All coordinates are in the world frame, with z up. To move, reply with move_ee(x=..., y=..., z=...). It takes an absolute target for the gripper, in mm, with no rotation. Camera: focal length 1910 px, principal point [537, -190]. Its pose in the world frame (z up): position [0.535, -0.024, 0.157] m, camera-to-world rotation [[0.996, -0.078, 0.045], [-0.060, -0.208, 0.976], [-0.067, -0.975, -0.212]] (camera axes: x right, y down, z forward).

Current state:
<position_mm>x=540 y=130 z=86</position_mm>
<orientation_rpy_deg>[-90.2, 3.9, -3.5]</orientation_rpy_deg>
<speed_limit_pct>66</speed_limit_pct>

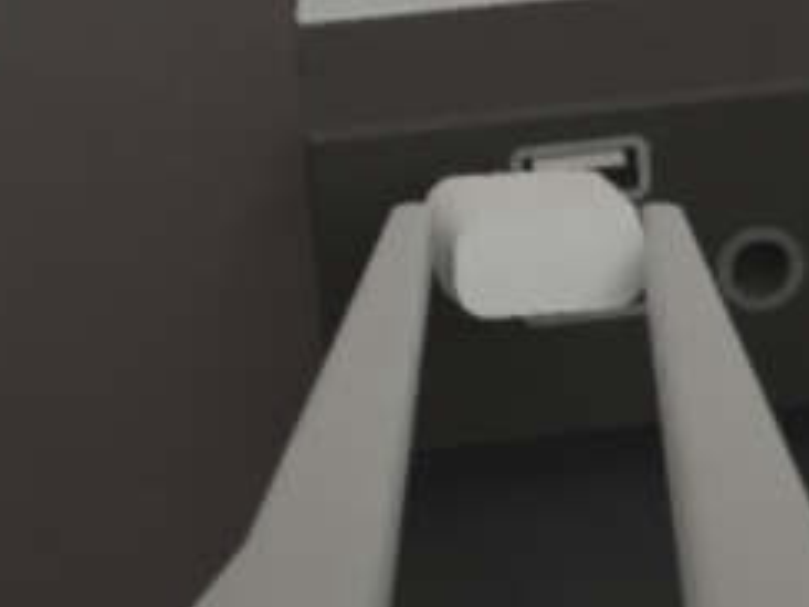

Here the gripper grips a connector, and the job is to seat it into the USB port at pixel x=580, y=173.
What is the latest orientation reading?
[-90.2, 3.9, -3.5]
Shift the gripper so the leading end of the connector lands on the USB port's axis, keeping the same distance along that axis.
move_ee(x=549, y=131, z=82)
